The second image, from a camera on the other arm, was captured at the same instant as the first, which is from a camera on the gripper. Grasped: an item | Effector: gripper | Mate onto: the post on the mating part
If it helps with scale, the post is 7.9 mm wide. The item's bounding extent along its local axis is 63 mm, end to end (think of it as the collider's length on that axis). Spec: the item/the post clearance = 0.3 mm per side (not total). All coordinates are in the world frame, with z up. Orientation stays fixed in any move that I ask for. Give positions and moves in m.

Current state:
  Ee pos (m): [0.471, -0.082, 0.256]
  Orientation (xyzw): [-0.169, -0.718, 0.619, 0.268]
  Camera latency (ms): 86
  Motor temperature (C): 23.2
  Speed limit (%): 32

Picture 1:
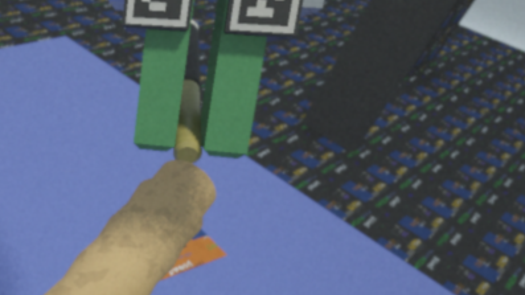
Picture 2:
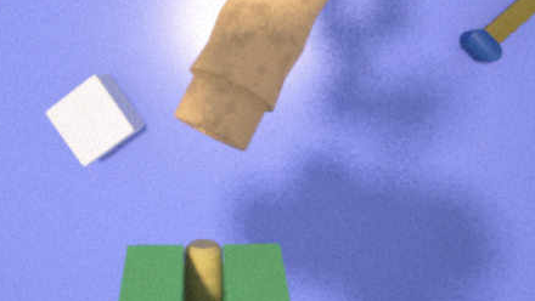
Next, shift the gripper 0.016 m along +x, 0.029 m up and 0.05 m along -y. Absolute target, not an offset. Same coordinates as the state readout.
[0.487, -0.132, 0.285]
